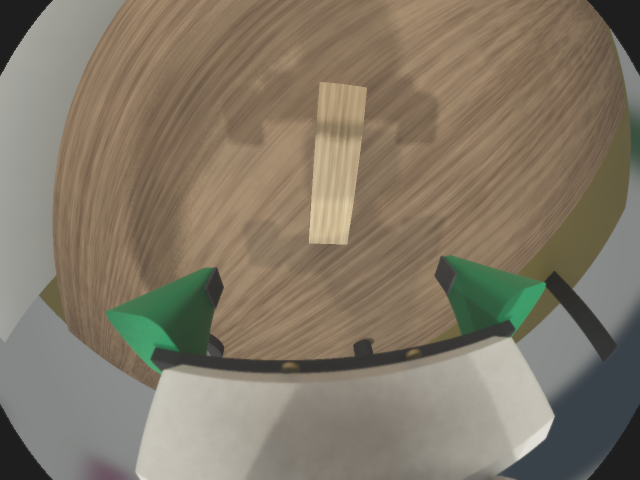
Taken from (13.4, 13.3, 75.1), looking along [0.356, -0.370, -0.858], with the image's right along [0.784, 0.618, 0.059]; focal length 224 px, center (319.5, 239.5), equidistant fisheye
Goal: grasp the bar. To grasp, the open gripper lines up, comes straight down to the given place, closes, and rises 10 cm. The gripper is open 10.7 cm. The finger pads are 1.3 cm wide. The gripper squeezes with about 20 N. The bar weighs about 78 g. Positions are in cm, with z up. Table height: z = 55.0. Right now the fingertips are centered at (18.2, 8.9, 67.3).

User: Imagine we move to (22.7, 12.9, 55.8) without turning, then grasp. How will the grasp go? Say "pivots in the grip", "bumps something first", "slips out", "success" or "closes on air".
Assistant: bumps something first

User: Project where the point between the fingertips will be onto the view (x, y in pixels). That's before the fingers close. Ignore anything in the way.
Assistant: (383, 187)

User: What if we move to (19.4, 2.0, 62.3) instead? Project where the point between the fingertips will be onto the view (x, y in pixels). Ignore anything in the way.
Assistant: (282, 295)

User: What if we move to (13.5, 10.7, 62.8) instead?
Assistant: (279, 159)
